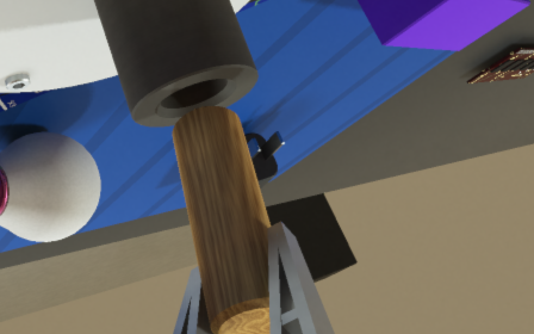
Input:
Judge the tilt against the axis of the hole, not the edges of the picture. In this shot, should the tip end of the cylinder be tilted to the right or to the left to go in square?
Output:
It should be tilted to the left.
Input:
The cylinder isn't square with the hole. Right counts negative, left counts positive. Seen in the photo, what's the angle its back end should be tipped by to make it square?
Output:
-4.4°
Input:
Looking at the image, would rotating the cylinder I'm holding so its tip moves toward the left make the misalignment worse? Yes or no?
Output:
No
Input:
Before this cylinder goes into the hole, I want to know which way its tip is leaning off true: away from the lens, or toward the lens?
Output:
Away from the lens
